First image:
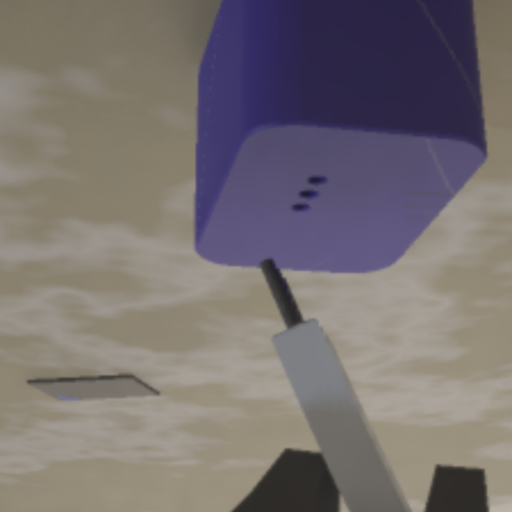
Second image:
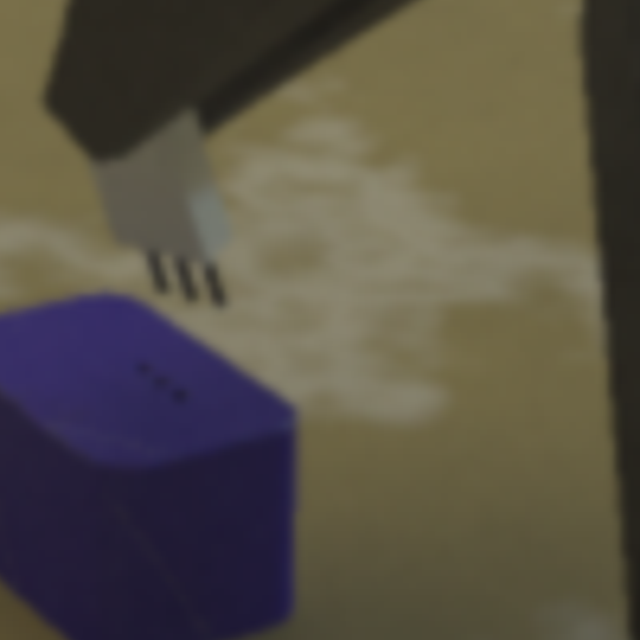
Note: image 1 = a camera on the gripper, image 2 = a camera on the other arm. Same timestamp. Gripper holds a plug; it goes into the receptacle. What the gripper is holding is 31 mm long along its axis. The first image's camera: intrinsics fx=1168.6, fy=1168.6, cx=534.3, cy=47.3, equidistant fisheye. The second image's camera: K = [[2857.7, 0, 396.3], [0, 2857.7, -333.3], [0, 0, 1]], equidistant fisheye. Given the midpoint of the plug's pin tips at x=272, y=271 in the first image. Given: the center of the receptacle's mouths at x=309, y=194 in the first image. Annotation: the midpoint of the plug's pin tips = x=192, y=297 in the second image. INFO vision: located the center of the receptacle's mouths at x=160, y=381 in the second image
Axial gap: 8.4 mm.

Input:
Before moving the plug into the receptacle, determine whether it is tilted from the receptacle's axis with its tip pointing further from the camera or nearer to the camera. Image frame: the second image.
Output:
further
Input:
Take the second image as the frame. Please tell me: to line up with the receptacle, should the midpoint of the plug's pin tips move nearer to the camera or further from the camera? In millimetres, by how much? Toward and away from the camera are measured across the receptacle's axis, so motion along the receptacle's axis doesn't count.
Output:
2 mm nearer
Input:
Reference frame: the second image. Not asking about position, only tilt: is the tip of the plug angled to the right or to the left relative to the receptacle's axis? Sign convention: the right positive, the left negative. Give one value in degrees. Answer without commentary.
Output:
15
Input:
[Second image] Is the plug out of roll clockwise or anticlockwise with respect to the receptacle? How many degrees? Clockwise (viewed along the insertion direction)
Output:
23° anticlockwise
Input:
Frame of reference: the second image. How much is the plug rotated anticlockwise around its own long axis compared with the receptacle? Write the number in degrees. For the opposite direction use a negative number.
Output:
23
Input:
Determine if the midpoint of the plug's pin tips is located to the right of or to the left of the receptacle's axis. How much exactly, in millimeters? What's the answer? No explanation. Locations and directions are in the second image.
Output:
3 mm right
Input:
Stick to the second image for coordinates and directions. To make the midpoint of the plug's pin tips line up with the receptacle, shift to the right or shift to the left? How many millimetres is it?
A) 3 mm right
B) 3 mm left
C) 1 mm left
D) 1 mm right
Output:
B
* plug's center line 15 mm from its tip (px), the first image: x=335, y=412
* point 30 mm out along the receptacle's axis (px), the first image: x=322, y=495
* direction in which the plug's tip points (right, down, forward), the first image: [-0.45, -0.81, 0.39]
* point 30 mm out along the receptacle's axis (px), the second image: x=162, y=103
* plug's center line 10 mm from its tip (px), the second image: x=167, y=222
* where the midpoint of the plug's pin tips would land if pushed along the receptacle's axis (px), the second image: x=191, y=372
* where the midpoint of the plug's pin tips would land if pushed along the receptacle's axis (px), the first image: x=271, y=191
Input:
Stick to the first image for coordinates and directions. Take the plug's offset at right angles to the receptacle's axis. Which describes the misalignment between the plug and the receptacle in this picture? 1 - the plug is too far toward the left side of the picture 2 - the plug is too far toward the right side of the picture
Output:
1
